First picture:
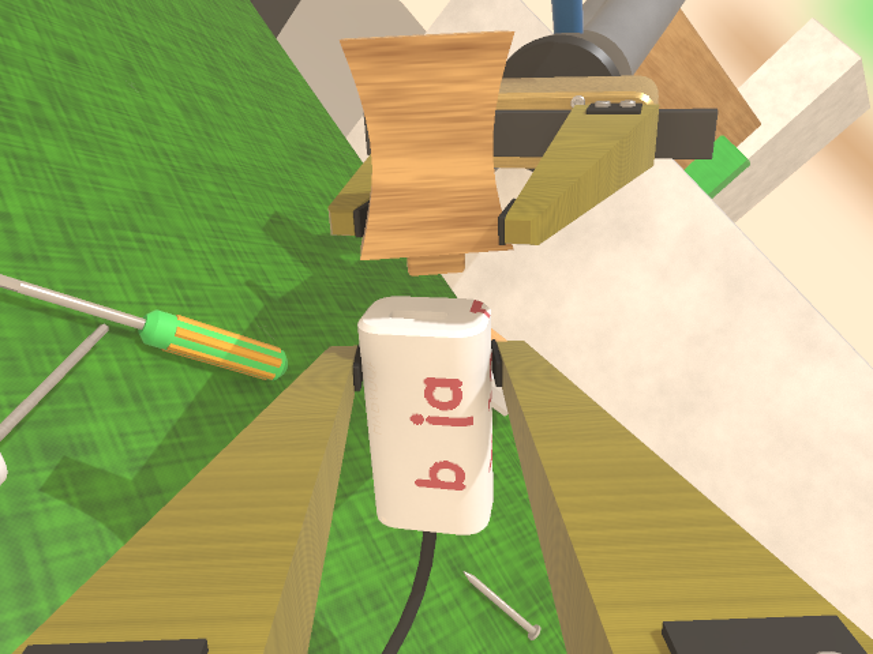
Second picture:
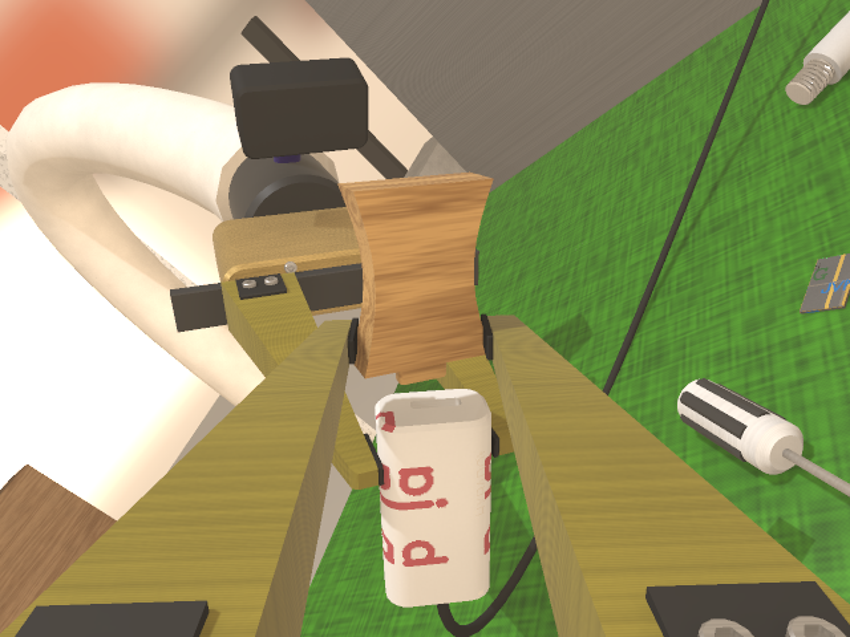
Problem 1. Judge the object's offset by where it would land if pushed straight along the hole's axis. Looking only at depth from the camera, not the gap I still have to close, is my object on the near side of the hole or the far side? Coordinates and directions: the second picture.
It's on the near side.
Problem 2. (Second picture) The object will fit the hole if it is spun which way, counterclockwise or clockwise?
clockwise
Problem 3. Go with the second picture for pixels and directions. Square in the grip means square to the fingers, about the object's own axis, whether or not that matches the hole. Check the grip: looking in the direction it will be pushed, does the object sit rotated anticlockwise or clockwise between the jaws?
It sits rotated anticlockwise between the jaws.
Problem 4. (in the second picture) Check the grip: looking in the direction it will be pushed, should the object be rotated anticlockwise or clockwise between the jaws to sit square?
It should be rotated clockwise between the jaws.
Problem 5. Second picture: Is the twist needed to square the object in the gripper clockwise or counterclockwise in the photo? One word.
clockwise
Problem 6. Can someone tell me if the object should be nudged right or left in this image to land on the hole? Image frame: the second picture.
It should be nudged right.
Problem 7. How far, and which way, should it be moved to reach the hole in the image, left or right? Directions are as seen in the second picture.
3.5 mm right
